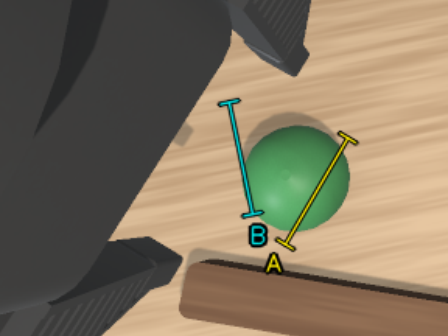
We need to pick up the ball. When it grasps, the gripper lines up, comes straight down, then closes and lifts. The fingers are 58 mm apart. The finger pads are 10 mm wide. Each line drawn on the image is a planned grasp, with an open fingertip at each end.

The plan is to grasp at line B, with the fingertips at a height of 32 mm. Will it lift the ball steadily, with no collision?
No
